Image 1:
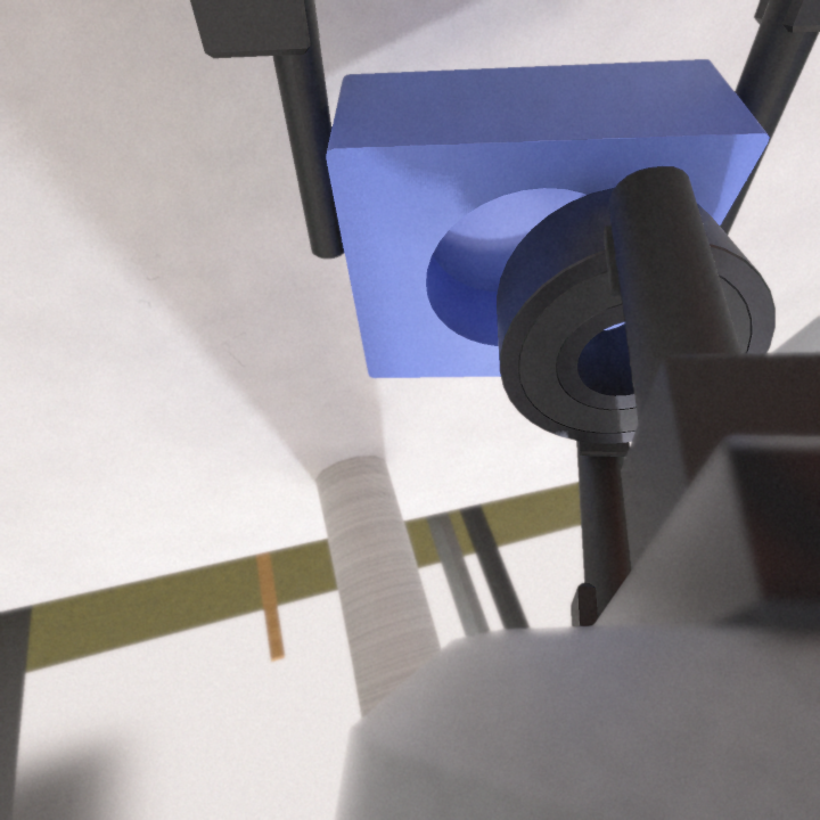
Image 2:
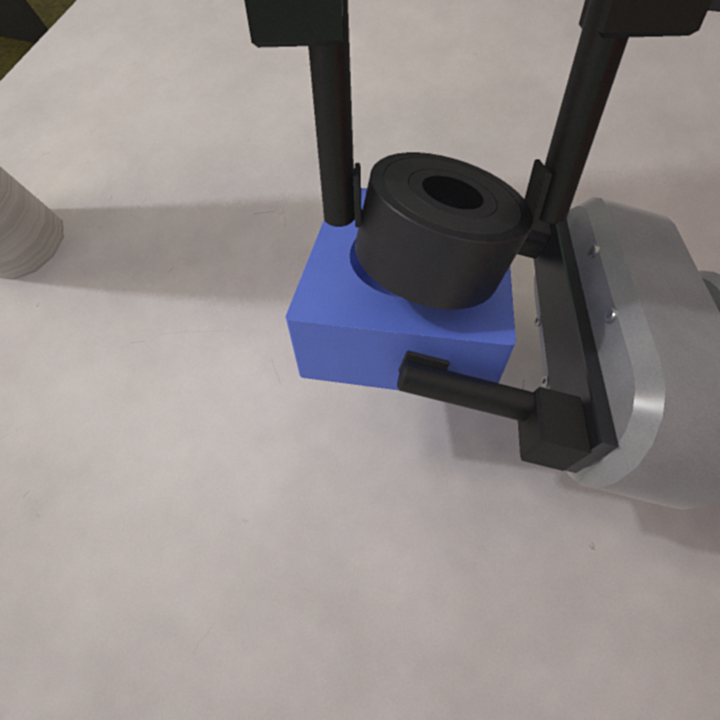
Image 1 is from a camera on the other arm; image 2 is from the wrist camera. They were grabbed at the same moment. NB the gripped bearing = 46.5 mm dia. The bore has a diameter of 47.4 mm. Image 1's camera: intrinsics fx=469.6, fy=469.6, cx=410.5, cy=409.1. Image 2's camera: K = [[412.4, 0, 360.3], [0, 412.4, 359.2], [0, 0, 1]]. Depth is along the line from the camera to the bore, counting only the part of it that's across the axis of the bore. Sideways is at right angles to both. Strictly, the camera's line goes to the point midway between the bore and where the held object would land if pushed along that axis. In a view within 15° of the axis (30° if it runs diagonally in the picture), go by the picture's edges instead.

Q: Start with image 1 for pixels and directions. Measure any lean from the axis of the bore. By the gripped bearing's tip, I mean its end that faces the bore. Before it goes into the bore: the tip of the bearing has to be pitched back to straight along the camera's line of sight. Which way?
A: Toward the lens

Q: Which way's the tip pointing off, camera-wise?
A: Away from the camera.
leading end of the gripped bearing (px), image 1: (604, 297)
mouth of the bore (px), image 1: (524, 281)
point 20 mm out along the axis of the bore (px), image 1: (535, 345)
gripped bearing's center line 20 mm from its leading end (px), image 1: (625, 354)
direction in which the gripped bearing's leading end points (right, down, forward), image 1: [0.10, -0.70, 0.71]
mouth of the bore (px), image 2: (415, 253)
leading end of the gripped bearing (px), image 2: (427, 258)
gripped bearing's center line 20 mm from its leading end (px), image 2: (450, 198)
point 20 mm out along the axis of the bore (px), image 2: (420, 202)
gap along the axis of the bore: 10.4 mm
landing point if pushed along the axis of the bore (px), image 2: (424, 283)
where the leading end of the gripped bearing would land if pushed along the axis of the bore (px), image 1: (595, 265)

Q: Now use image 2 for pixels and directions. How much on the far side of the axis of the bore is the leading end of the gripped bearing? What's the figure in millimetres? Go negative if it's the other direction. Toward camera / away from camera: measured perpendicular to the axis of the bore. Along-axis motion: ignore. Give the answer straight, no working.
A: -15.4
